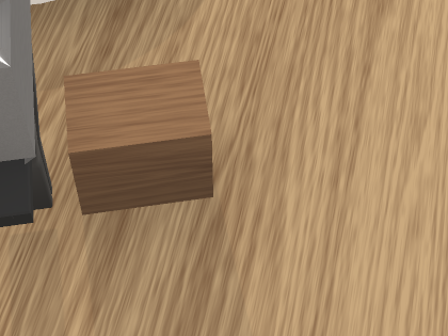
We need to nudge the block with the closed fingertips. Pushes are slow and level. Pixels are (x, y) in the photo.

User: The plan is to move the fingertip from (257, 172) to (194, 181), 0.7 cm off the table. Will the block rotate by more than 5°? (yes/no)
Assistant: yes
